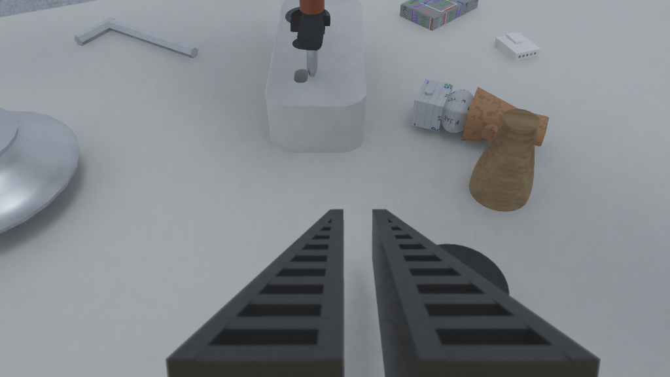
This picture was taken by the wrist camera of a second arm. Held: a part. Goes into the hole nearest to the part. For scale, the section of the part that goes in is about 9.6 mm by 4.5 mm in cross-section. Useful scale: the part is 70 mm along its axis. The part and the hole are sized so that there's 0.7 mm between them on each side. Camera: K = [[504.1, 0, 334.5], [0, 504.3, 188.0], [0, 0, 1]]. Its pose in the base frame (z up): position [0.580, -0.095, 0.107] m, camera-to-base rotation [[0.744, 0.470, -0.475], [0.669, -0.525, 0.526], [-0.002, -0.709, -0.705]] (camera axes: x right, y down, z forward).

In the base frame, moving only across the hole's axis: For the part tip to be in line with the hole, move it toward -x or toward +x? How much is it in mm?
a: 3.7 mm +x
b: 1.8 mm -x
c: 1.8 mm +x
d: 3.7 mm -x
d
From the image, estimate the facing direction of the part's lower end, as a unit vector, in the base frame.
[0.01, -0.06, -1.00]
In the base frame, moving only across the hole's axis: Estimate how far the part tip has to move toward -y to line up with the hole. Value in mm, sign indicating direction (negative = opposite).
3.3
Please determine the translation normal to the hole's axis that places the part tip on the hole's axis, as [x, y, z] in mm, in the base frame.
[-3.7, -3.3, 0.0]
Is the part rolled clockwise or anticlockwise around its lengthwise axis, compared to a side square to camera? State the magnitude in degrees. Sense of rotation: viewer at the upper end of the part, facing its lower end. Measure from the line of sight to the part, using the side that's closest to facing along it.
Clockwise, 5 degrees
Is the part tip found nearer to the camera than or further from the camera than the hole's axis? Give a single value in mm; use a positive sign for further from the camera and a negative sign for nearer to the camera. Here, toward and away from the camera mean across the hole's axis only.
-0.4
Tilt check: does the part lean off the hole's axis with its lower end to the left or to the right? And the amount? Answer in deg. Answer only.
Left, 2 degrees
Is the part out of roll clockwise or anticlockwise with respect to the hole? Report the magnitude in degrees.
Clockwise, 2 degrees
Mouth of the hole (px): (301, 75)
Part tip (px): (312, 73)
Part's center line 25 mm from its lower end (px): (312, 17)
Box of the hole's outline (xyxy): [294, 68, 308, 82]
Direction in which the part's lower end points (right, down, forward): [-0.02, 0.74, 0.67]
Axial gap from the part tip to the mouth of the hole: 1.0 mm
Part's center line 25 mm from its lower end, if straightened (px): (310, 19)
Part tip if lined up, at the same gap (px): (301, 73)
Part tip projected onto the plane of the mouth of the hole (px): (312, 75)
